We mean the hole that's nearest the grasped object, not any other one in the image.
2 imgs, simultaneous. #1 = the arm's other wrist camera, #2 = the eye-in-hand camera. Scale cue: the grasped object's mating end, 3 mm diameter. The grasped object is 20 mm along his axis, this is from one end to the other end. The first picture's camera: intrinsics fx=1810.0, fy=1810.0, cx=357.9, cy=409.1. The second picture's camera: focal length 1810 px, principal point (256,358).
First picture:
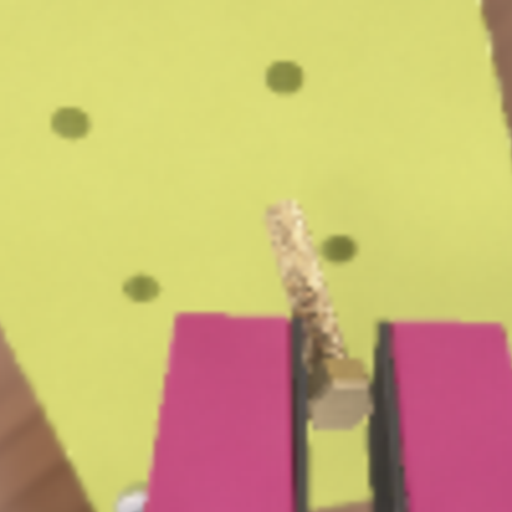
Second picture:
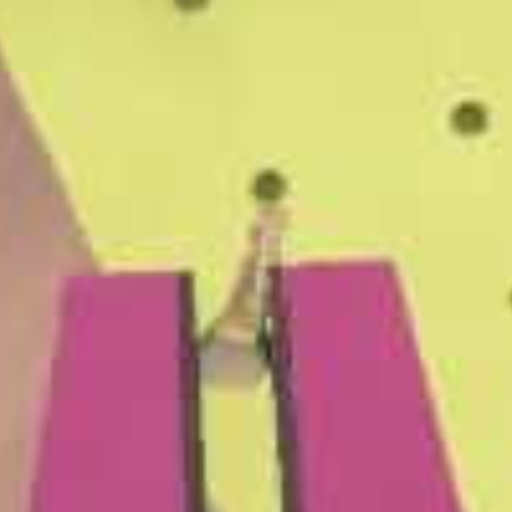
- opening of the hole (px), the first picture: (284,78)
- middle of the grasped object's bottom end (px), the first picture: (282,214)
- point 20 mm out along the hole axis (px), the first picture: (286,247)
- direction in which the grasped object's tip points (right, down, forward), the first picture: [-0.22, -0.72, 0.66]
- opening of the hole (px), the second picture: (268,187)
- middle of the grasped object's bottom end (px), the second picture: (274,219)
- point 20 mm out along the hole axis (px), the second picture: (281,313)
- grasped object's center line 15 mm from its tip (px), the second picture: (243,322)
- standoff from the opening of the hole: 0.0121 m
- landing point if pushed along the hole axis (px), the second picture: (267,148)
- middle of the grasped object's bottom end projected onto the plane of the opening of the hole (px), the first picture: (281,115)

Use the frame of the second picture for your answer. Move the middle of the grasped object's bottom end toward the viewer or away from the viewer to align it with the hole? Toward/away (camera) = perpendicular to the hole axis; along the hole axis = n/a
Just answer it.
away

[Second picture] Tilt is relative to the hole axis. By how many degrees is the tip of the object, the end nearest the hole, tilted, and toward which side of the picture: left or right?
11° to the right

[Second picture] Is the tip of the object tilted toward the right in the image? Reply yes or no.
yes
